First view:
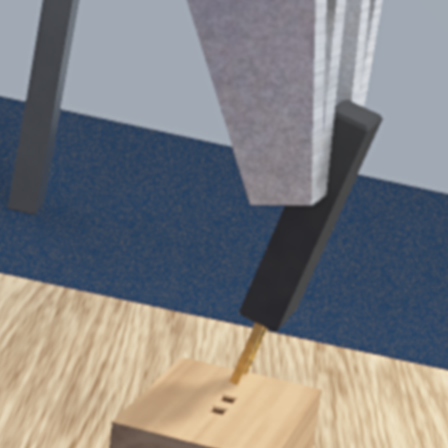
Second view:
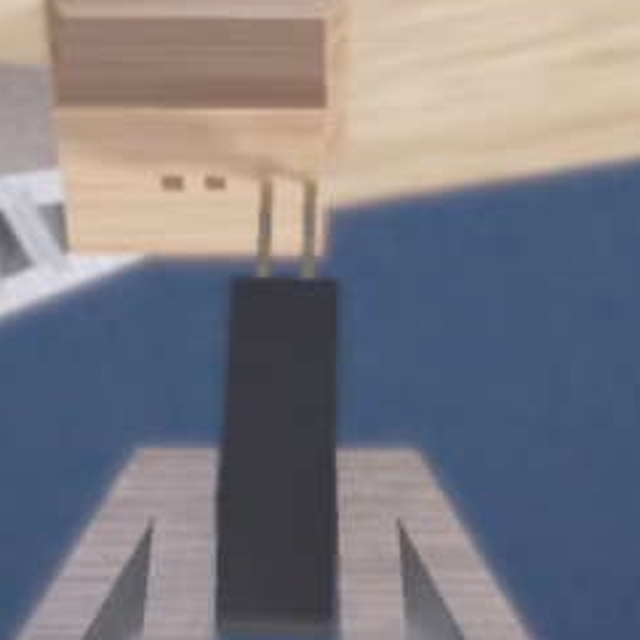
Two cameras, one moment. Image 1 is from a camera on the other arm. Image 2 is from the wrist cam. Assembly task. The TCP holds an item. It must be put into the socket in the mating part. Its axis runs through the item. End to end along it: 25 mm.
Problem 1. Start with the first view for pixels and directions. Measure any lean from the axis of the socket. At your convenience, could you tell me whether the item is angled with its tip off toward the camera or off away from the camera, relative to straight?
Away
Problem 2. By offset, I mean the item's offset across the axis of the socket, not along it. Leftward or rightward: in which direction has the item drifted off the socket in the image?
Rightward
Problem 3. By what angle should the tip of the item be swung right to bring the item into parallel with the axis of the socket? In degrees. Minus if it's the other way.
15
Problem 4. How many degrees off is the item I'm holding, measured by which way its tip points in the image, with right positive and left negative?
-15°
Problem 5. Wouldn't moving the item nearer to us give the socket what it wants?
Yes
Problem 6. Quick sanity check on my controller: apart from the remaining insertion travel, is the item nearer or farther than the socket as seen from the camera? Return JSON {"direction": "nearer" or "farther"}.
{"direction": "farther"}
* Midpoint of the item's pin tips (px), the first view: (238, 376)
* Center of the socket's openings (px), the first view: (222, 404)
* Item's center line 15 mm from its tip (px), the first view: (306, 225)
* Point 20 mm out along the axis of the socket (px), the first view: (250, 164)
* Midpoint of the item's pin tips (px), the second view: (288, 184)
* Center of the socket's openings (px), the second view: (193, 184)
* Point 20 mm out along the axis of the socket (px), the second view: (176, 480)
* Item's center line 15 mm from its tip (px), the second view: (279, 435)
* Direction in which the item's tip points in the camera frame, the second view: [0.03, -0.85, 0.52]
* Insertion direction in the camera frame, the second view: [0.00, -0.67, 0.74]
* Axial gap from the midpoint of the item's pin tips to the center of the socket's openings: 0.000 m
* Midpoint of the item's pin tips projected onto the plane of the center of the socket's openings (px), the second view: (288, 180)
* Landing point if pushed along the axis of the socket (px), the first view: (238, 379)
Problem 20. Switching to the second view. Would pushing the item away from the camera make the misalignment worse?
No
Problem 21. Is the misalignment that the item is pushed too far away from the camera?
No
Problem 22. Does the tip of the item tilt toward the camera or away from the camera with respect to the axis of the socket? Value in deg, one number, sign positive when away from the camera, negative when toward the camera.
-16
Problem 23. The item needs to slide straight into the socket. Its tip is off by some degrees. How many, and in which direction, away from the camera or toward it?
16 degrees, toward the camera.
